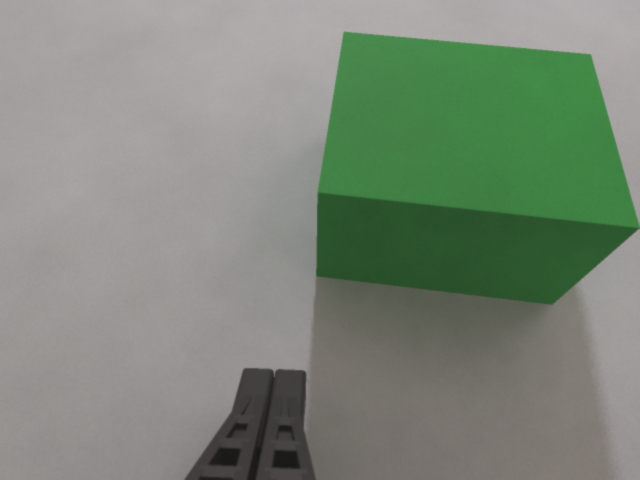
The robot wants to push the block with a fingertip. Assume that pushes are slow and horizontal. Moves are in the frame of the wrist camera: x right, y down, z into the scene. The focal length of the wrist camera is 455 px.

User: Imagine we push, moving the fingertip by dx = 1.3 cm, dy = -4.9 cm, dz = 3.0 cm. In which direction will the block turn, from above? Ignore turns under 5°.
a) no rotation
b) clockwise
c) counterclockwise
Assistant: b

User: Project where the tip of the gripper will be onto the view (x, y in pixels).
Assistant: (329, 188)

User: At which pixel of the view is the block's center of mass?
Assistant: (448, 169)

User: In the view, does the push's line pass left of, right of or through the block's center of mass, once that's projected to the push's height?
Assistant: Left of it

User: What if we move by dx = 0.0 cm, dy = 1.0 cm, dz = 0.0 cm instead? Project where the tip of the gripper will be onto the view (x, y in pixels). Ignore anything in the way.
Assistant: (274, 425)
